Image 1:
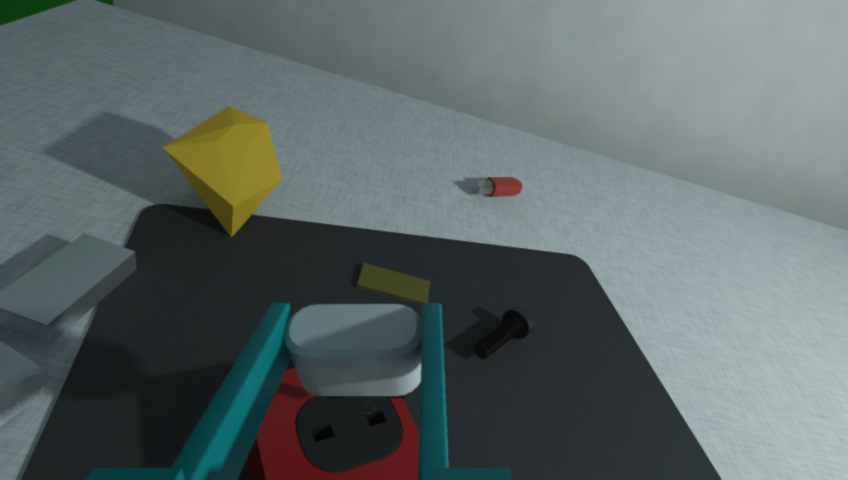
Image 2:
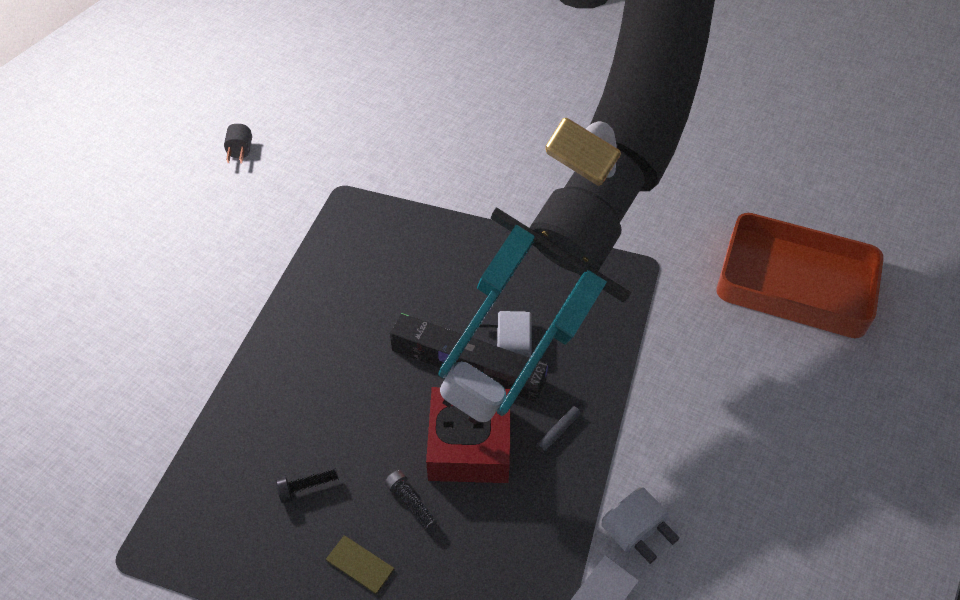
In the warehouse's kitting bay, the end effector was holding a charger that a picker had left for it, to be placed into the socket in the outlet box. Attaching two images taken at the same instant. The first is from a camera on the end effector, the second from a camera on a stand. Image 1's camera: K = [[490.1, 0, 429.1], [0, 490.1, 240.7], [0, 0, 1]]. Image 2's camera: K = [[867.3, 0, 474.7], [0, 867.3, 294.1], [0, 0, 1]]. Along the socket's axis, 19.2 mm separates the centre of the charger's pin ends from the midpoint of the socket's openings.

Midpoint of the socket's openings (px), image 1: (350, 425)
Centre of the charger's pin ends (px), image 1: (366, 393)
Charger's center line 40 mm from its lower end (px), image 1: (354, 332)
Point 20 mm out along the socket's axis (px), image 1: (361, 395)
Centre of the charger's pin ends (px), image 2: (459, 412)
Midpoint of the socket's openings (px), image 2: (463, 424)
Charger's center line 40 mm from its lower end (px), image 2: (477, 384)
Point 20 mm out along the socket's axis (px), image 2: (463, 411)
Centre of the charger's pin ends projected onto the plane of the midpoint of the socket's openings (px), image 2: (460, 425)
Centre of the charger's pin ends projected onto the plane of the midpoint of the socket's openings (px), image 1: (355, 422)
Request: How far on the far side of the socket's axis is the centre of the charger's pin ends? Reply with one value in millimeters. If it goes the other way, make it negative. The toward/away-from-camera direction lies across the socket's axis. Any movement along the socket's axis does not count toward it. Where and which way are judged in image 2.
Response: -0.5
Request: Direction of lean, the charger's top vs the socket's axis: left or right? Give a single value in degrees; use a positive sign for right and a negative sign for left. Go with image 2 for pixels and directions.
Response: 19
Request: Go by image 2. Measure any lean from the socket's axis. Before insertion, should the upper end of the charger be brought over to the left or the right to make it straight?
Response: left
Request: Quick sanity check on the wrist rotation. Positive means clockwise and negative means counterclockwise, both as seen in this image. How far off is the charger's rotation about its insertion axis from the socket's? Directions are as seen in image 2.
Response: 25°
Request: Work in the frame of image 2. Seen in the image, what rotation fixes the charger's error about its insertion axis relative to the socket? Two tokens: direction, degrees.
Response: anticlockwise 25
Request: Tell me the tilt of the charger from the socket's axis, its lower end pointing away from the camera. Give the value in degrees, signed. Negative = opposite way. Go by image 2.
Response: 1
